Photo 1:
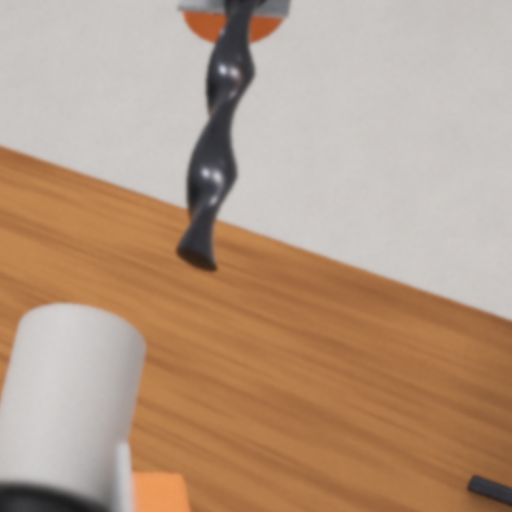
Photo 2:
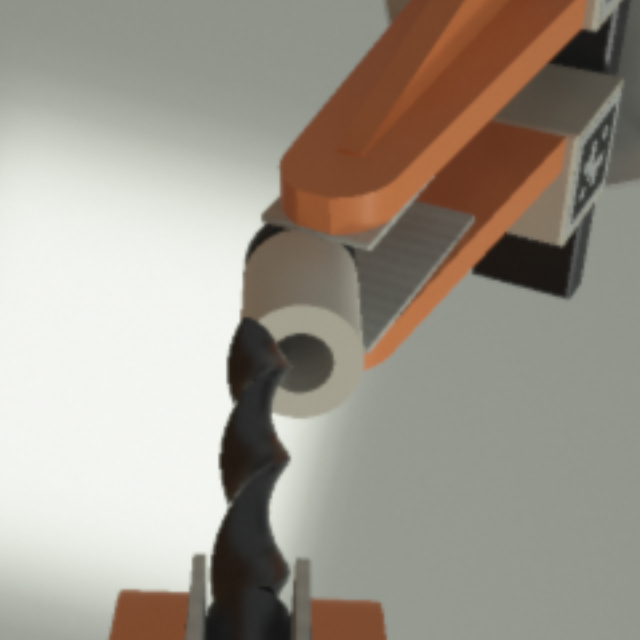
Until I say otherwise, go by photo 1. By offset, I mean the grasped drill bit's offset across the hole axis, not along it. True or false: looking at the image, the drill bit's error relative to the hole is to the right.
True
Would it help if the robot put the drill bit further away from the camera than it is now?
No
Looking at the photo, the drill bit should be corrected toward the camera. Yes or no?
Yes
